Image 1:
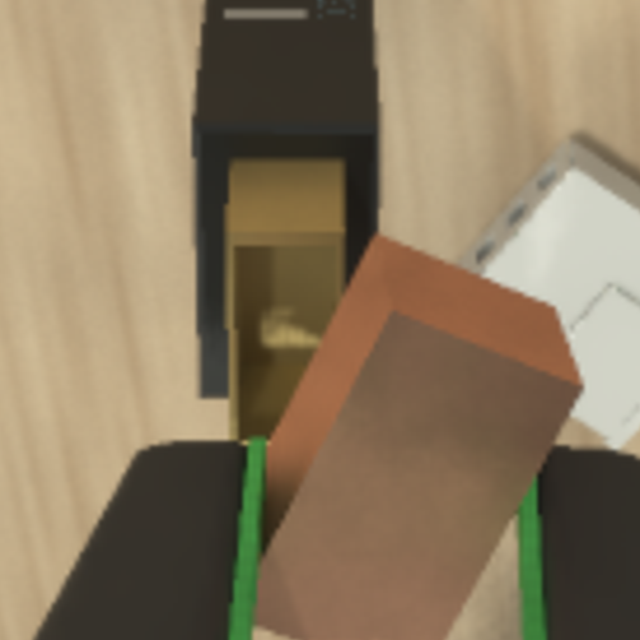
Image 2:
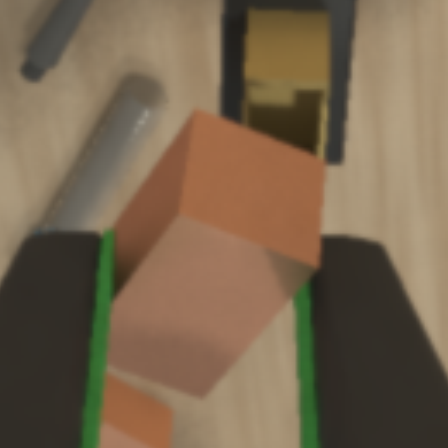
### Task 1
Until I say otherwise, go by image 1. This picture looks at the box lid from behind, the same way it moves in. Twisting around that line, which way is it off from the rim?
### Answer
Clockwise.
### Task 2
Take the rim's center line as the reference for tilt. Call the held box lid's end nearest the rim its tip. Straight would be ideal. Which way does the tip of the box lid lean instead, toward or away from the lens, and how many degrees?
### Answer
Away from the lens, 6.0°
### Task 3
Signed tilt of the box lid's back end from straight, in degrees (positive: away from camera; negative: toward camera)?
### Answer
-6.0°
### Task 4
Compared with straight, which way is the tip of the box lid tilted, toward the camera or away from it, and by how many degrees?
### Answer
Away from the camera, 6.0°
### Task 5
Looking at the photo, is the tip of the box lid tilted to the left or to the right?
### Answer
To the left.
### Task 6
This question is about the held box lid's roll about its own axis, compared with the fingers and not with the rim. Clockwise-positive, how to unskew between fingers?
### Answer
-24.6°
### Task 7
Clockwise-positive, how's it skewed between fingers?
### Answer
+24.6°
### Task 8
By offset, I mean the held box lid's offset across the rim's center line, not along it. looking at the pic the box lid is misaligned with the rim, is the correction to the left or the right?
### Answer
to the left
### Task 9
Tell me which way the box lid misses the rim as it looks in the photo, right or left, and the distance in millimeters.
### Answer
Right, 7.3 millimeters
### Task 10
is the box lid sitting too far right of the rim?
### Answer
yes
